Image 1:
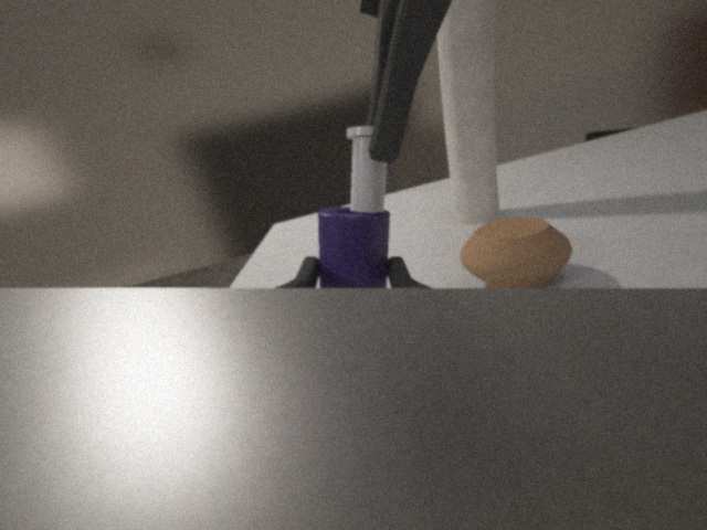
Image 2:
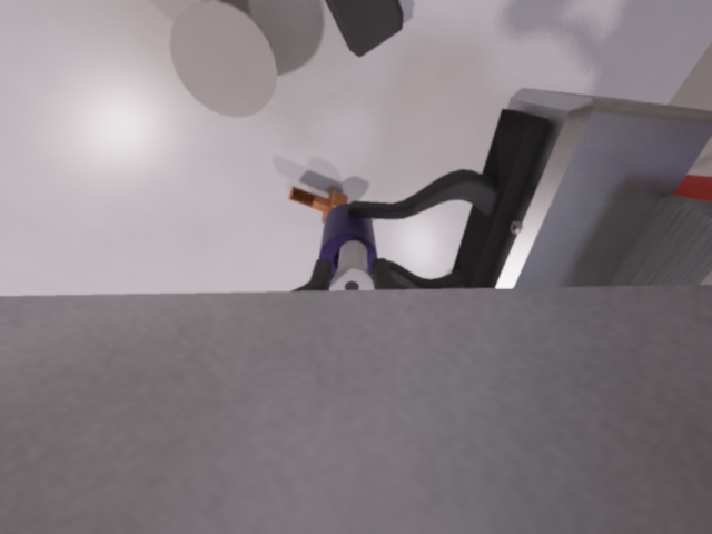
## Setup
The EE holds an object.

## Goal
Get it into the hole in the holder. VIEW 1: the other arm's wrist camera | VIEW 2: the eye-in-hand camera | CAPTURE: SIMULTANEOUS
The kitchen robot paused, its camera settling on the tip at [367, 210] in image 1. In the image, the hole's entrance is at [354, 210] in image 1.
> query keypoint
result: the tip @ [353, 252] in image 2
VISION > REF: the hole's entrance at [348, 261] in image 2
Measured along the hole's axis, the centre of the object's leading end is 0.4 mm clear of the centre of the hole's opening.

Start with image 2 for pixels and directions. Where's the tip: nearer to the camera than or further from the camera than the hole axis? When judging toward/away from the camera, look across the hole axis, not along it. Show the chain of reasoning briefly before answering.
Image 2: tip at [353, 252], hole at [348, 261]
Image 1: tip at [367, 210], hole at [354, 210]
Let g be the gap along the axis, d the offset away from image 2's camera, and s the offset to the right in image 2
s ≈ 1.9 mm
In image 2 it looks -3.0 mm out along the axis: 0.52 g + 0.85 d - 0.01 s = -3.0
In image 1 it looks 0.2 mm out along the axis: 0.99 g - 0.01 d - 0.13 s = 0.2
Solving: g = 0.4 mm, d = -3.8 mm
=> nearer
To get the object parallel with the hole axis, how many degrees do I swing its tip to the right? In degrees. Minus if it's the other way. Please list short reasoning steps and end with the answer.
Tip at [353, 252]
20 mm back along its center line: [352, 283]
If it were straight, that would be at [354, 285]
The difference has a component of 2.3 px to the left
At about 3.26 px/mm, that's 2.3 / 3.26 = 0.7 mm
Its back end leans asin(0.7 / 20) = 2° that way, so its tip points to the right
=> -2
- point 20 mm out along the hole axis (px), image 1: [354, 140]
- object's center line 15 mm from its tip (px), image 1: [369, 157]
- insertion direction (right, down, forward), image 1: [-0.01, 0.95, 0.30]
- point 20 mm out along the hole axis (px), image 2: [348, 294]
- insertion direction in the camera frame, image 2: [-0.02, -0.53, 0.85]
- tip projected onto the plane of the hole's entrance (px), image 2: [353, 252]
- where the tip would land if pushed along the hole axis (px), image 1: [367, 211]
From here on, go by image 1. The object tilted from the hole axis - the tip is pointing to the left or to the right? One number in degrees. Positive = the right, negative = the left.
-1
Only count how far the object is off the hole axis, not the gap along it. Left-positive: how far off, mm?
-4.0 mm
